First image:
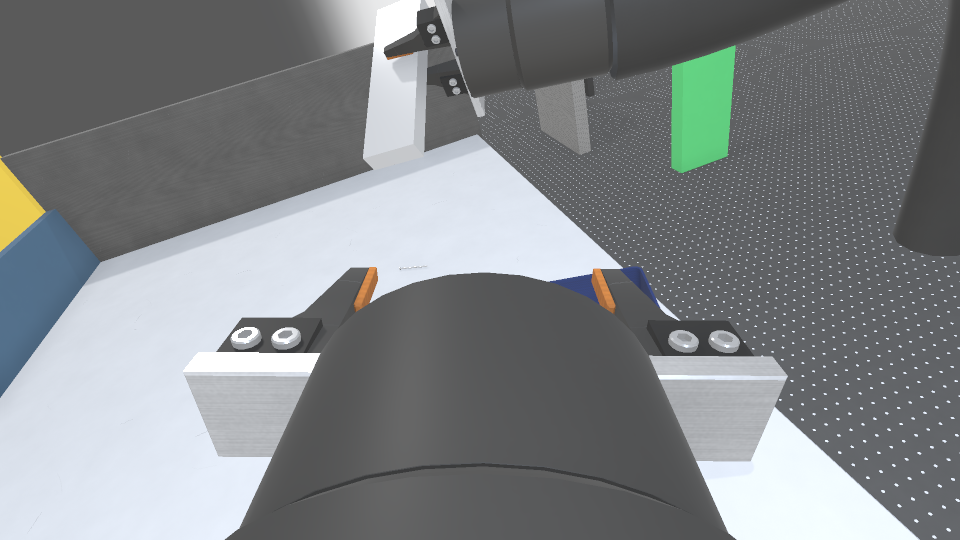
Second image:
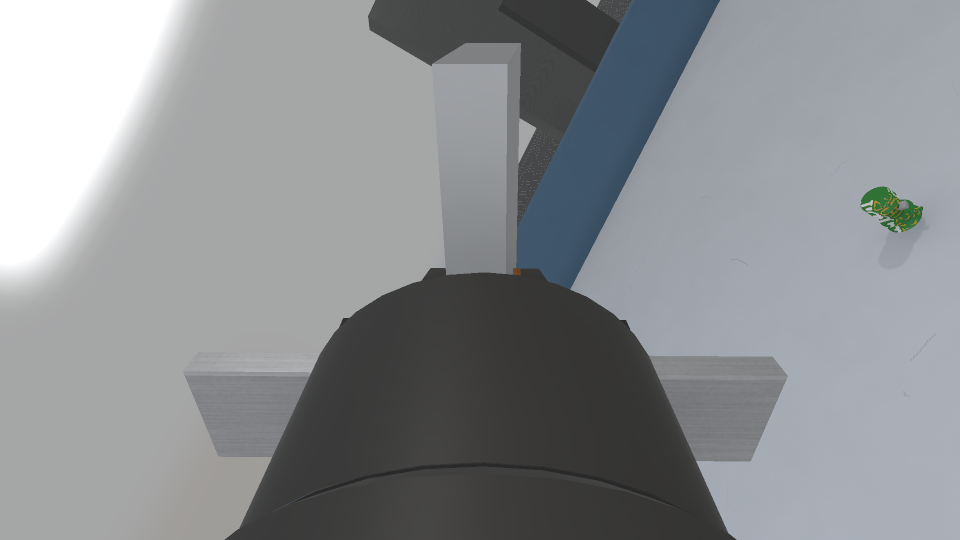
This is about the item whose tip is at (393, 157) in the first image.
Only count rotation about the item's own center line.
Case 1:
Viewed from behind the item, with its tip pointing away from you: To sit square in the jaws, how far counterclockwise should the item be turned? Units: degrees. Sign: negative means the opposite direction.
7
